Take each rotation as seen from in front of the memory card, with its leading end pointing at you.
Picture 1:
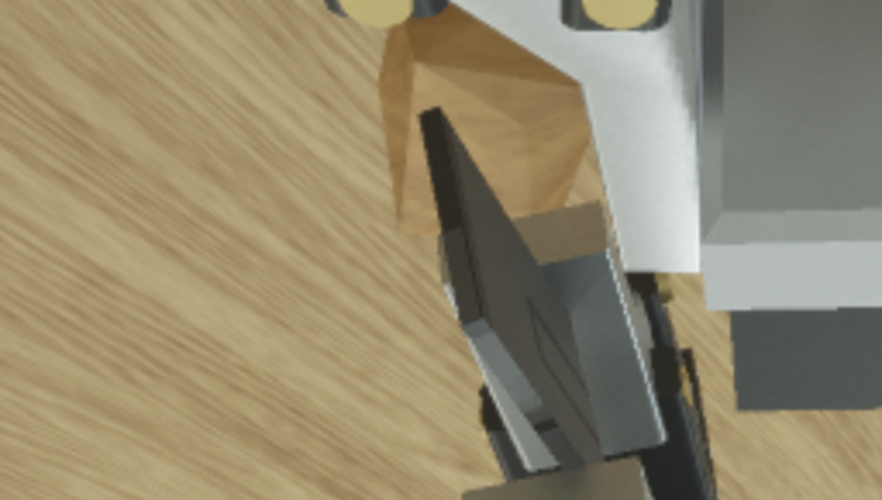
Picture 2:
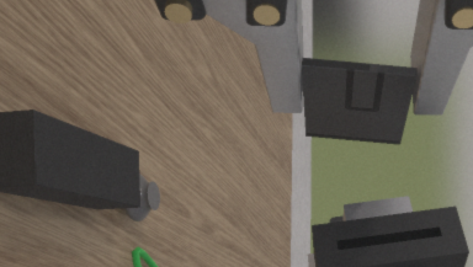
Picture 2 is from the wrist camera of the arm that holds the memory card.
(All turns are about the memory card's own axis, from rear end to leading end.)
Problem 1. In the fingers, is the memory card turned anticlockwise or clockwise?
Anticlockwise
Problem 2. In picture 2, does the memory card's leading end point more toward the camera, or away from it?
Away
